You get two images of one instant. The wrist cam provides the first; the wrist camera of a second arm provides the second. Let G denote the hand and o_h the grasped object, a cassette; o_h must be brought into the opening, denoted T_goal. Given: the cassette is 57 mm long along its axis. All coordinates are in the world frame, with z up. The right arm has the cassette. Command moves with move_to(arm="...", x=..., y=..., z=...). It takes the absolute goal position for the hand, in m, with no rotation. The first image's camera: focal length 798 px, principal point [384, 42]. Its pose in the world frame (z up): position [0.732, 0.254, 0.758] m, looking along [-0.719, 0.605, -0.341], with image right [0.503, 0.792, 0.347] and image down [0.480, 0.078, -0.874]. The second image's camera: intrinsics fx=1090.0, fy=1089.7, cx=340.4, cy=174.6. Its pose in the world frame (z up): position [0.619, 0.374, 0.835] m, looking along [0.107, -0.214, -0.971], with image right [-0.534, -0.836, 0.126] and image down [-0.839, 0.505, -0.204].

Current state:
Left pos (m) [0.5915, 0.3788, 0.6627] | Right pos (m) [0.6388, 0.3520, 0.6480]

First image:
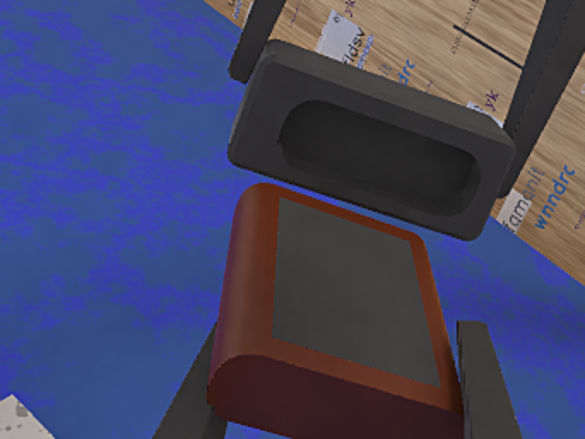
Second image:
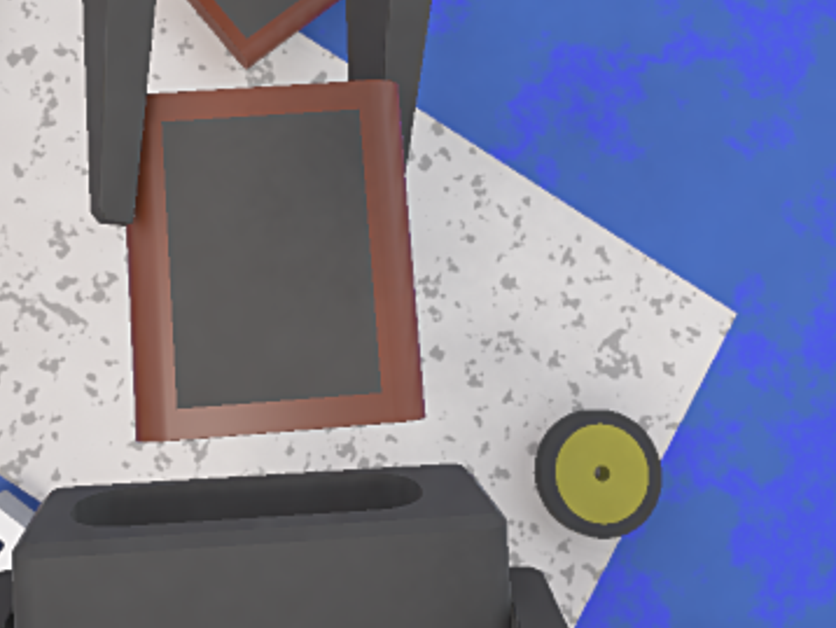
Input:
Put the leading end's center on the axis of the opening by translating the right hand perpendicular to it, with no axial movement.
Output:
move_to(arm="right", x=0.6385, y=0.3599, z=0.6672)
